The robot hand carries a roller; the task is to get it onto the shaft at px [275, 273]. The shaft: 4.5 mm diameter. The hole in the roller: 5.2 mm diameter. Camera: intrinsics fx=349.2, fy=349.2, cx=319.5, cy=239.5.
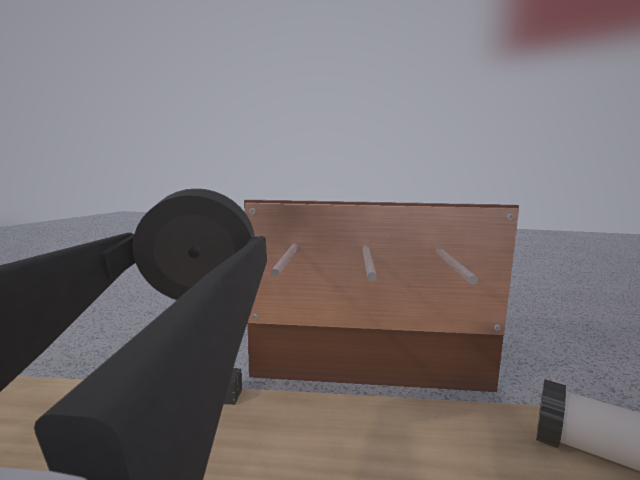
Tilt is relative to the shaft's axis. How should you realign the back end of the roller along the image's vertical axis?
Tilt it up

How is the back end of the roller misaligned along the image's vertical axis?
Tilted down

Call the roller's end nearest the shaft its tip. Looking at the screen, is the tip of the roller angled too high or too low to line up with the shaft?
Too high

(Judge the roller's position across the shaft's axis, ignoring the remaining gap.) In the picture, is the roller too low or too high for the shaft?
It's too high in the picture.

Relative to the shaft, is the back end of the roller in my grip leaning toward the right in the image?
Yes

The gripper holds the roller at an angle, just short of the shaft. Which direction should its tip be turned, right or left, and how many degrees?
Right, 13 degrees

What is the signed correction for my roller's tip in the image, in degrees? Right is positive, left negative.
13°

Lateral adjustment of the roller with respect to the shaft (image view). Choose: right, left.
Right
